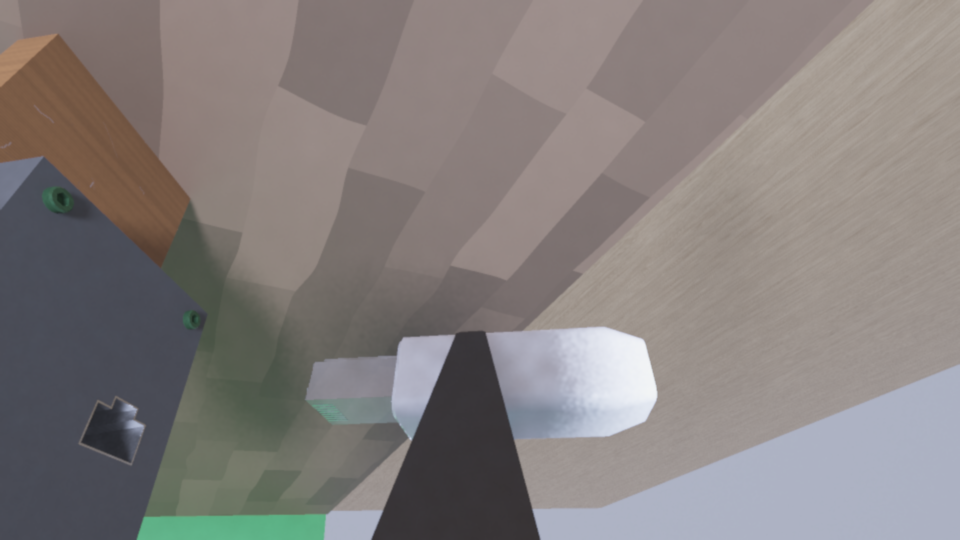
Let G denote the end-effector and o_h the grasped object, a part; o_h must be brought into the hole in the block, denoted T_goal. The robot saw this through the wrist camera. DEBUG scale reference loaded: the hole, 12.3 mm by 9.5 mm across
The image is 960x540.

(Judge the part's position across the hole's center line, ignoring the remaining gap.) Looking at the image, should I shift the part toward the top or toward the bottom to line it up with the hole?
Shift it toward the bottom of the image.
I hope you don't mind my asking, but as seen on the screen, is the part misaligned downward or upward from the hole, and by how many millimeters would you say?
Upward, 1.0 mm
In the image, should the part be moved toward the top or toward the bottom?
Bottom
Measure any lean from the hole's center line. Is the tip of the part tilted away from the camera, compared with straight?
Yes
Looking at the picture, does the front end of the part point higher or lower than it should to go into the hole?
higher
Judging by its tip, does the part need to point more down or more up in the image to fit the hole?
down
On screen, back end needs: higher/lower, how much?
Higher, 6°
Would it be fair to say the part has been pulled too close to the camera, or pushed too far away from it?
pulled
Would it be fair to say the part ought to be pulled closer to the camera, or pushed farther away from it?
pushed
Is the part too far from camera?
No
